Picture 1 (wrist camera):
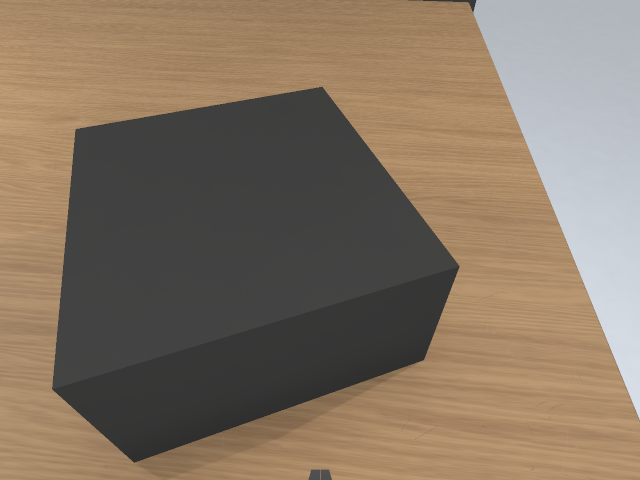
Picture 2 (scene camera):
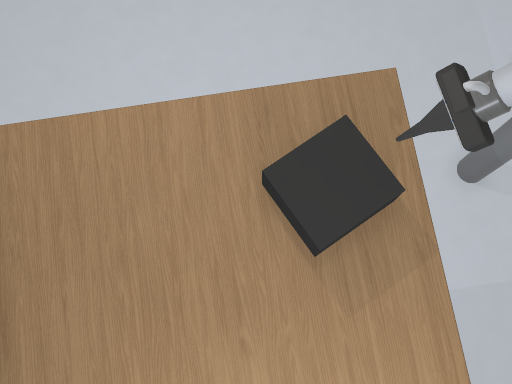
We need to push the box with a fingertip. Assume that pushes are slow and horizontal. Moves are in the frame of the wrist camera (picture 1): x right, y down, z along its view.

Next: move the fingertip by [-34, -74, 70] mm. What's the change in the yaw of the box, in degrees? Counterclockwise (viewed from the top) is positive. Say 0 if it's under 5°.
0
